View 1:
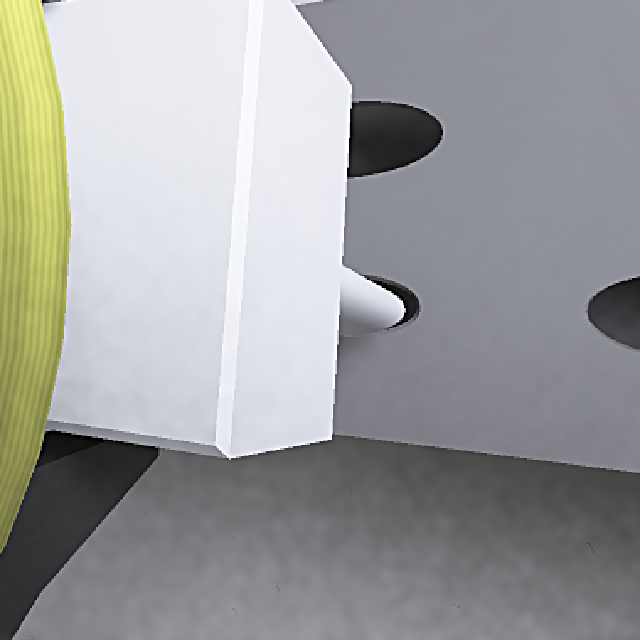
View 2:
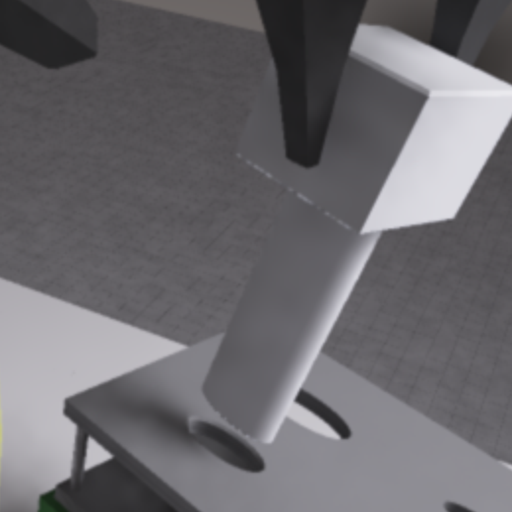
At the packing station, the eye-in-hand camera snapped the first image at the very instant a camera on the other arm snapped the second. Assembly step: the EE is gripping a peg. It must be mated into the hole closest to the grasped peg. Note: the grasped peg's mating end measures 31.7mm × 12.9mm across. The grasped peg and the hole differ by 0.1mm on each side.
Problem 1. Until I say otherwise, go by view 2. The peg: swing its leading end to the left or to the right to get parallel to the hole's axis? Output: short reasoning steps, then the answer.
Leading end at [234, 415]
50 mm back along its center line: [296, 286]
If it were straight, that would be at [269, 283]
The difference has a component of 26.9 px to the right
At about 3.45 px/mm, that's 26.9 / 3.45 = 7.8 mm
Its tail end leans asin(7.8 / 50) = 9° that way, so its leading end points to the left
Answer: right
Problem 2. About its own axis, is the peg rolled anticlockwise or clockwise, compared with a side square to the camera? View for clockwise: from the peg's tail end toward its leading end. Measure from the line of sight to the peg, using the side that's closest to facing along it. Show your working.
Across its leading end, its midline runs from [206, 390] to [265, 442]
Square to the camera, that would run from [195, 397] to [274, 433]
So it's rolled about 30° clockwise
Answer: clockwise
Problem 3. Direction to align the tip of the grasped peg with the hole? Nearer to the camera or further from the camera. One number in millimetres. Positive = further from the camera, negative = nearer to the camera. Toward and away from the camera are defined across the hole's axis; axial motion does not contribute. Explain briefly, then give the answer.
View 2: leading end at [234, 415], hole at [224, 443]
View 1: leading end at [332, 306], hole at [347, 304]
Let g be the gap along the axis, d the offset away from view 2's camera, and s the offset to the right in view 2
s ≈ 0.9 mm
In view 2 it looks 9.7 mm out along the axis: 0.79 g + 0.62 d = 9.7
In view 1 it looks 0.1 mm across the axis (down is positive): -0.89 d - 0.45 s = 0.1
Solving: g = 12.7 mm, d = -0.6 mm
Answer: 0.6
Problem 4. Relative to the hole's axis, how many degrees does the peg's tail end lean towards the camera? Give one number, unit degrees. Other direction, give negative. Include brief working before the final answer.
If it were straight, the peg would be seen about 54° from end-on
It's seen about 57° from end-on
Its tail end leans 57 - 54 = 3° further from the camera, so its leading end points nearer to the camera
Answer: -3
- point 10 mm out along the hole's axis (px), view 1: [332, 306]
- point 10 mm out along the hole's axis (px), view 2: [230, 420]
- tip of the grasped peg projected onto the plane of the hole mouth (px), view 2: [227, 445]
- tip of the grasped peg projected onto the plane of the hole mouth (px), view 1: [351, 304]
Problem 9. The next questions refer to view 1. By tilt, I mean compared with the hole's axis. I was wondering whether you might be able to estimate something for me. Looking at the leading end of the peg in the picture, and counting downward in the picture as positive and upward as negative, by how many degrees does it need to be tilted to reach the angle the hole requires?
-7°
